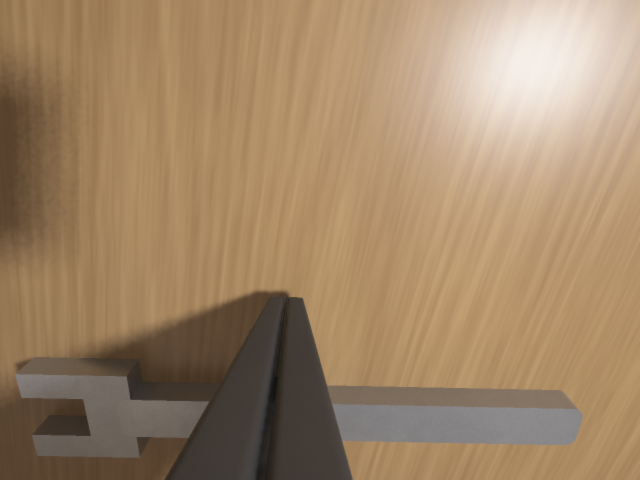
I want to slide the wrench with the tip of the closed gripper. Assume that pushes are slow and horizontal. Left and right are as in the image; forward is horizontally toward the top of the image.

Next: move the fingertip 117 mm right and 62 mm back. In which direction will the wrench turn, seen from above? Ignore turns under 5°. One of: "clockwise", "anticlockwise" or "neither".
clockwise
